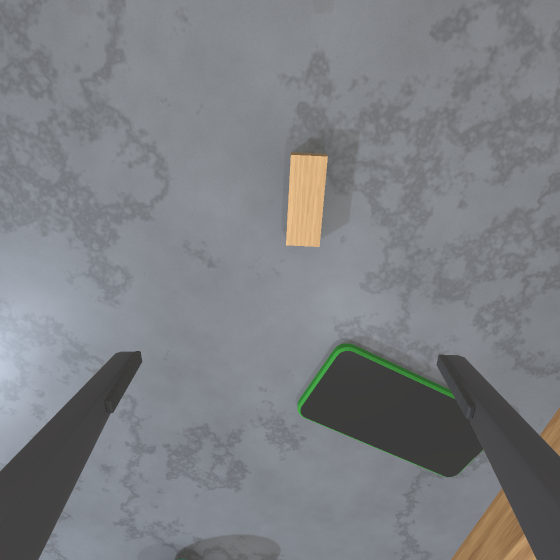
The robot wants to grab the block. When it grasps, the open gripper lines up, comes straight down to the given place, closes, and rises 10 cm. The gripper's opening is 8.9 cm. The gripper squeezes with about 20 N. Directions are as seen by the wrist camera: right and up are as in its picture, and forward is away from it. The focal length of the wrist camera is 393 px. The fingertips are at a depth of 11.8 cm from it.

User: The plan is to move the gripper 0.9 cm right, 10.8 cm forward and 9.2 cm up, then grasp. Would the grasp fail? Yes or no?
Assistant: No

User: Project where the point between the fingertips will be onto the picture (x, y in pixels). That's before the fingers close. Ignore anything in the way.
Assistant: (299, 161)
